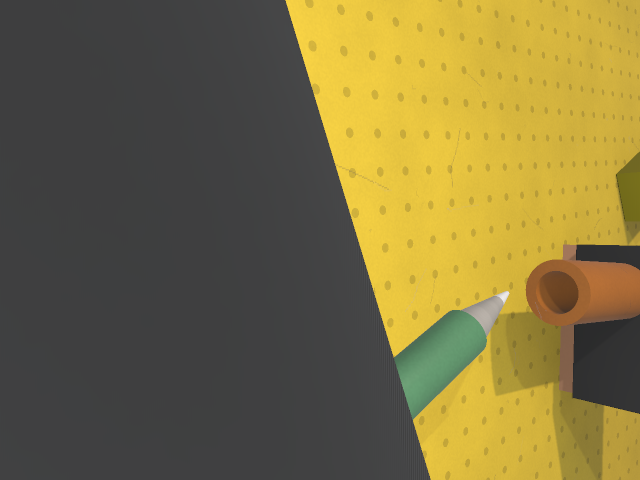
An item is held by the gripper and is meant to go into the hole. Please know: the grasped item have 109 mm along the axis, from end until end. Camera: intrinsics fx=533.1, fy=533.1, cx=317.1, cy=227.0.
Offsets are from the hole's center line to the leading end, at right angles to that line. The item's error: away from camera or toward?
Away from the camera.

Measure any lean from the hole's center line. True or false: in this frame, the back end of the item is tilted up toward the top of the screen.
False
